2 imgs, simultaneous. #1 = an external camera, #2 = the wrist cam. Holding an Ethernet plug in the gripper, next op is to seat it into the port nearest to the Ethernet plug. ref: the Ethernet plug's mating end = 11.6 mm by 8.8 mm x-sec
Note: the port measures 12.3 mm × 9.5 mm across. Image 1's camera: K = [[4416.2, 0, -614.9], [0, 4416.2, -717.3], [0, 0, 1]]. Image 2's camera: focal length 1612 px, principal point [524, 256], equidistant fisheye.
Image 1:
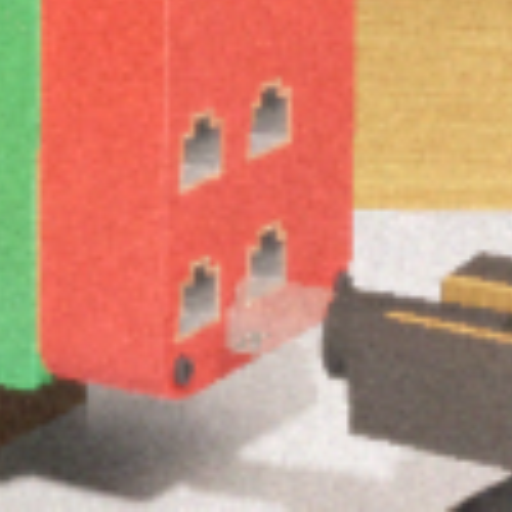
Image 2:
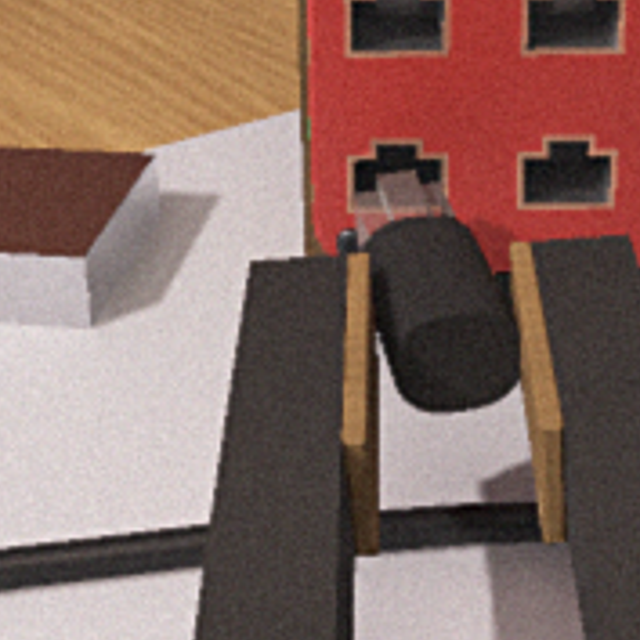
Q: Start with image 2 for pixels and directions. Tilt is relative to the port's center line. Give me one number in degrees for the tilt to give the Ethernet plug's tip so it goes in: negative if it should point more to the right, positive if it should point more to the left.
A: -7.2°
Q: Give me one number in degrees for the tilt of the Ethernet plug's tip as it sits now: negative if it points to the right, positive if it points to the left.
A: +7.2°
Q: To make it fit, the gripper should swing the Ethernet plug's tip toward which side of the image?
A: Right
